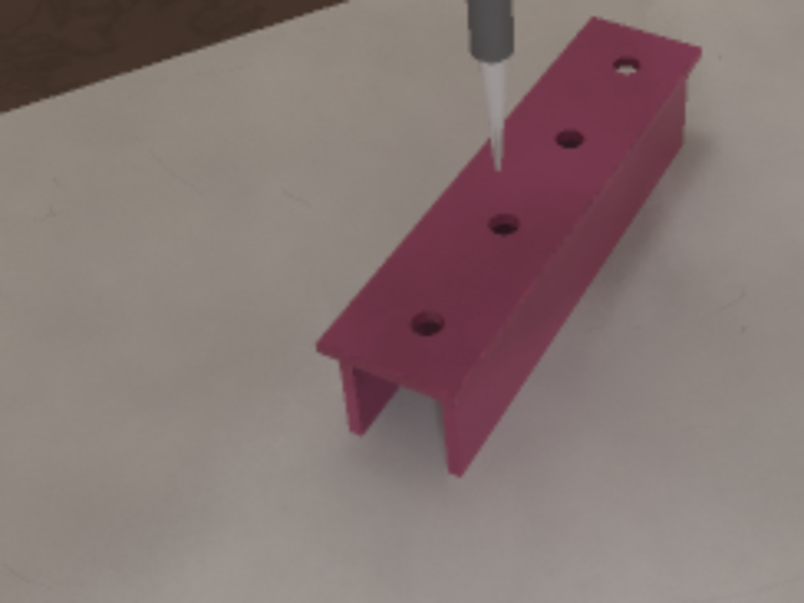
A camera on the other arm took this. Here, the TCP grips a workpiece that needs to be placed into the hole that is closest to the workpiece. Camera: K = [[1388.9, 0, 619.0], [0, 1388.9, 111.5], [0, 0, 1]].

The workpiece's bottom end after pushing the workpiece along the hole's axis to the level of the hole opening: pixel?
(500, 218)

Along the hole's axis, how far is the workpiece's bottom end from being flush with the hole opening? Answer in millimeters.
13.7 mm

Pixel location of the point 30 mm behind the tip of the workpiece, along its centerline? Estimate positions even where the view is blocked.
(492, 51)

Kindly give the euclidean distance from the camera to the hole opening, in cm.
29.0 cm

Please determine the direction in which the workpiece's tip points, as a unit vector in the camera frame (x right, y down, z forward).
[-0.02, 0.76, 0.65]

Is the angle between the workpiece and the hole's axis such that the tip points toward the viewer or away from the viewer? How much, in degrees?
Away, 1 degree

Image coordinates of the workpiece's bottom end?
(498, 168)

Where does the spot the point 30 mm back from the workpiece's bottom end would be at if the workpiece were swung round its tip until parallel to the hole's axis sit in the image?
(493, 49)

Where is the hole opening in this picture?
(504, 224)

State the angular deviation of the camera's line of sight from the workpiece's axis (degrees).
48 degrees
